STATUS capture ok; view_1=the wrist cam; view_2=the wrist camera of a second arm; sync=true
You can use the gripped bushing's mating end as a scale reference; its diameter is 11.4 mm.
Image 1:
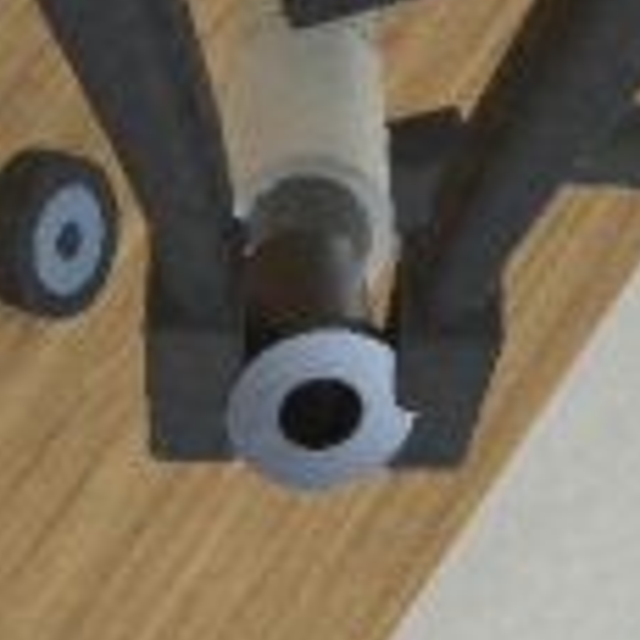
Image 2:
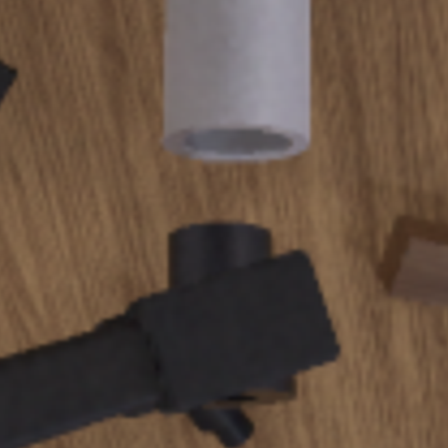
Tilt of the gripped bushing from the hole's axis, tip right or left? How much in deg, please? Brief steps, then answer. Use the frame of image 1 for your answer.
Tip at (300, 287)
10 mm back along its center line: (311, 356)
If it were straight, that would be at (300, 355)
The difference has a component of 10.6 px right
At about 11.91 px/mm, that's 10.6 / 11.91 = 0.9 mm
Its back end leans asin(0.9 / 10) = 5° that way, so its tip points left
Answer: 5° left

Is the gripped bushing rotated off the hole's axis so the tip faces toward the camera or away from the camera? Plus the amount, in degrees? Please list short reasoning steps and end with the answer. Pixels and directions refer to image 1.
Tip at (300, 287)
10 mm back along its center line: (311, 356)
If it were straight, that would be at (300, 355)
The difference has a component of 1.7 px away from the camera
At about 10.39 px/mm, that's 1.7 / 10.39 = 0.2 mm
Its back end leans asin(0.2 / 10) = 1° that way, so its tip points toward the camera
Answer: 1° toward

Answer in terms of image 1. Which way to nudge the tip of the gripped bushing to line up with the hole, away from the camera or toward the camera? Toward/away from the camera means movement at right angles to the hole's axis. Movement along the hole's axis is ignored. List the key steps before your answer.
Image 1: tip at (300, 287), hole at (305, 239)
Image 2: tip at (219, 236), hole at (235, 144)
Let g be the gap along the axis, d the offset away from image 1's camera, and s the offset to the right in image 1
s ≈ -0.5 mm
In image 1 it looks 3.9 mm out along the axis: 0.51 g + 0.86 d = 3.9
In image 2 it looks 10.0 mm out along the axis: 0.96 g + 0.05 d - 0.26 s = 10.0
Solving: g = 10.4 mm, d = -1.6 mm
Answer: Away
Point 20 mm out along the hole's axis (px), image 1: (307, 369)
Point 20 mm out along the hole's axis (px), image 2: (233, 325)
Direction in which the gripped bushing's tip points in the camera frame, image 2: [-0.01, -0.97, 0.23]
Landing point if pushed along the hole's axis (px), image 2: (220, 144)
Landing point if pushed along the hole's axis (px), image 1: (299, 223)

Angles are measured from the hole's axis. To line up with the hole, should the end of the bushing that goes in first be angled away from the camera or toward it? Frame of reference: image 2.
toward

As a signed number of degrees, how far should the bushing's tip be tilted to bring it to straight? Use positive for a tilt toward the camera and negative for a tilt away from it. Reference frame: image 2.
+5°

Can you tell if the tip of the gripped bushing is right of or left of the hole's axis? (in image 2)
Left

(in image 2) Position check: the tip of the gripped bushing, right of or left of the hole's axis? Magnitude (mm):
1.6 mm left
